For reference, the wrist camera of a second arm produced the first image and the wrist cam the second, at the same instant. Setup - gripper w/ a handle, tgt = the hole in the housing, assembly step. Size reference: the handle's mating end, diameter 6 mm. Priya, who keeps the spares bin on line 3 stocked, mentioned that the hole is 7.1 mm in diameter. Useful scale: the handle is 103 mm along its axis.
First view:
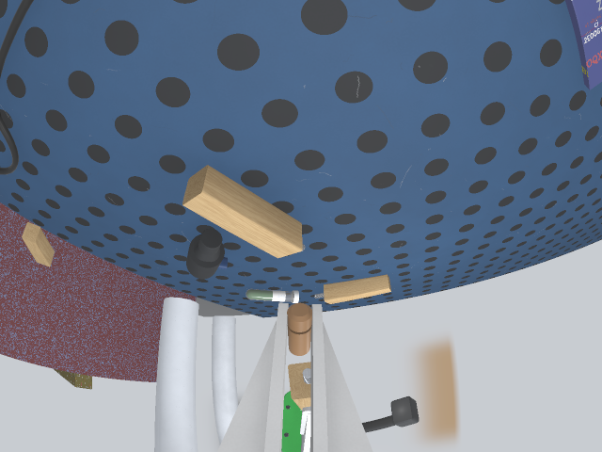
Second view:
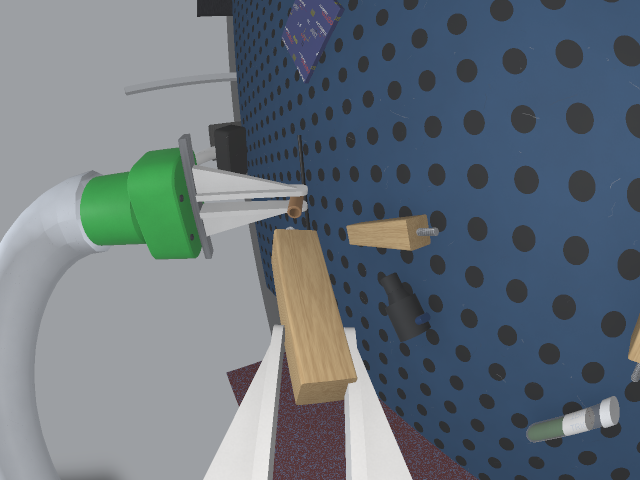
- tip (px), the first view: [307, 372]
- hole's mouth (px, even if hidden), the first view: [299, 347]
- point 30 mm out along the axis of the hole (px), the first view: [299, 374]
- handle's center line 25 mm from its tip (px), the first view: [308, 382]
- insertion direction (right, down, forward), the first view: [0.01, -0.85, -0.52]
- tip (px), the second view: [290, 230]
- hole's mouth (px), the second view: [294, 212]
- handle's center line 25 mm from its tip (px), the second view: [295, 255]
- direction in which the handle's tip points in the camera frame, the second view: [-0.19, -0.57, 0.80]
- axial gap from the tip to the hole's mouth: 27.7 mm
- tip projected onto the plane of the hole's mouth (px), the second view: [294, 206]
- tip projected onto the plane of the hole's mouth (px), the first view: [309, 347]
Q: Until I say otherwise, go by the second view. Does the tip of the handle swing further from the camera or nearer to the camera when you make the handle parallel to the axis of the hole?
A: nearer
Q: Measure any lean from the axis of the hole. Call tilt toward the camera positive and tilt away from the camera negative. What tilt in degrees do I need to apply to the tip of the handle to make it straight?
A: +5°
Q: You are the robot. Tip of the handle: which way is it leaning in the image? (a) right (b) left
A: b
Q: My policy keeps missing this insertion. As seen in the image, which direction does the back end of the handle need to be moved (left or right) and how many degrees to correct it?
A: Left, 11 degrees
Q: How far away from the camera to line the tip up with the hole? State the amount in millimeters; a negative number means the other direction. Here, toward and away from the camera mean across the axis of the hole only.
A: 4.7
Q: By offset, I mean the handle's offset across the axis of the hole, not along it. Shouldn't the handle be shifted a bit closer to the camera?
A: No
